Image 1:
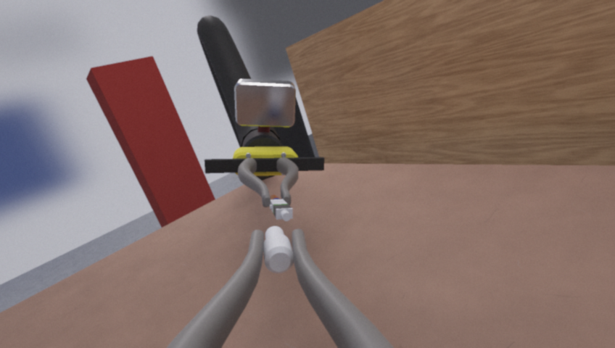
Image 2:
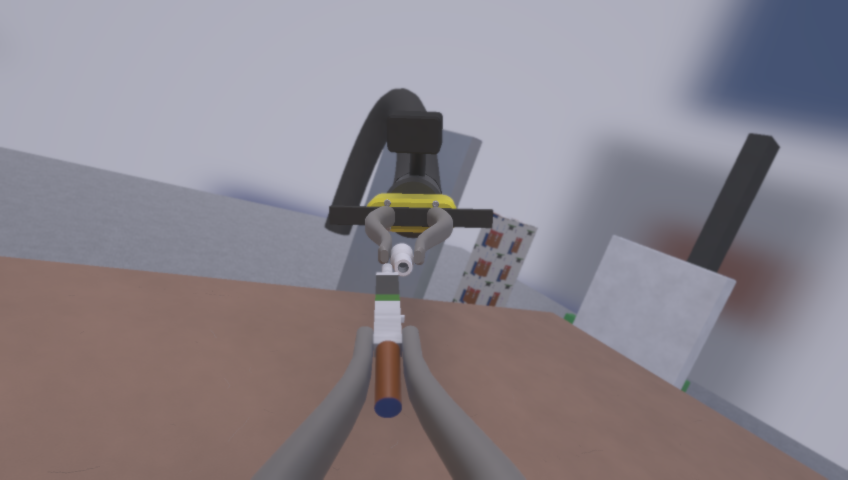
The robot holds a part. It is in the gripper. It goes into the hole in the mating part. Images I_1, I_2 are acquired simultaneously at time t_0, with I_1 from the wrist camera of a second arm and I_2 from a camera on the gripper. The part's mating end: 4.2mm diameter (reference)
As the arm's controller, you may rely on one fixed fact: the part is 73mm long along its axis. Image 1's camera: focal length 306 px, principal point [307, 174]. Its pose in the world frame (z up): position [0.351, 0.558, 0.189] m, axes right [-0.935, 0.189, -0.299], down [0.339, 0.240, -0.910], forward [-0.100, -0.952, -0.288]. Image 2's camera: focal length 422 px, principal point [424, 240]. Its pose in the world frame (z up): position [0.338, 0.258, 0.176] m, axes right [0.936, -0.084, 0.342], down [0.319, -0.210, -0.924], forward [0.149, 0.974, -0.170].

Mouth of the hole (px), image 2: [403, 267]
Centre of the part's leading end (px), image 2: [387, 267]
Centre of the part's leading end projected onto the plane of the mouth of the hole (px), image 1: [289, 226]
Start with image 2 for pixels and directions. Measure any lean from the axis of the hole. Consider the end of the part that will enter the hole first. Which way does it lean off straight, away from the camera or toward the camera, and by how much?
Toward the camera, 12°
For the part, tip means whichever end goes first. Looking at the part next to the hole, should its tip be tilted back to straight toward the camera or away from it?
Its tip should be tilted back away from the camera.
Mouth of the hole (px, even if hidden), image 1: [274, 234]
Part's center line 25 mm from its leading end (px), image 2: [387, 301]
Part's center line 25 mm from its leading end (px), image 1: [281, 209]
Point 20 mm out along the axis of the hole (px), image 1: [271, 217]
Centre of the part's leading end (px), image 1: [286, 216]
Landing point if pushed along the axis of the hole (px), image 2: [387, 260]
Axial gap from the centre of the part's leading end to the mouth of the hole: 11 mm
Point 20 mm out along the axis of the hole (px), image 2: [405, 282]
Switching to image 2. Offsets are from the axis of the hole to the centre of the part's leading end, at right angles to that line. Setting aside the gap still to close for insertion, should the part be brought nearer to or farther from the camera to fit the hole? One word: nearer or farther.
farther
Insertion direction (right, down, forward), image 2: [-0.08, -0.22, 0.97]
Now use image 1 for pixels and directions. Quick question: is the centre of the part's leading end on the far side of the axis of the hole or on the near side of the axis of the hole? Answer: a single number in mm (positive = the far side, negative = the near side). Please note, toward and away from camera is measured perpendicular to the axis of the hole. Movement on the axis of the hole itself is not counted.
-2
